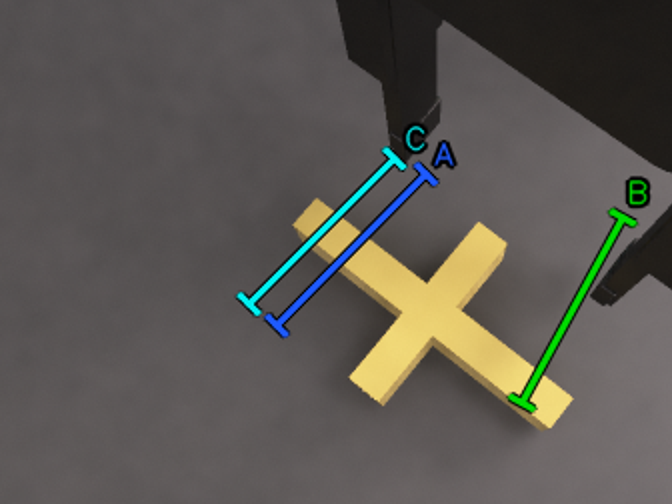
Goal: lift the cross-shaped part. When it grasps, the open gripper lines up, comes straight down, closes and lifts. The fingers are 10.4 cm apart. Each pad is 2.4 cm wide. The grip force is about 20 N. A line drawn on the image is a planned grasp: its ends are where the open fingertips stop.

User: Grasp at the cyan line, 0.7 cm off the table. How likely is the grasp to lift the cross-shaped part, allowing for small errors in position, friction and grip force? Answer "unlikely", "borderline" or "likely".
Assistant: likely
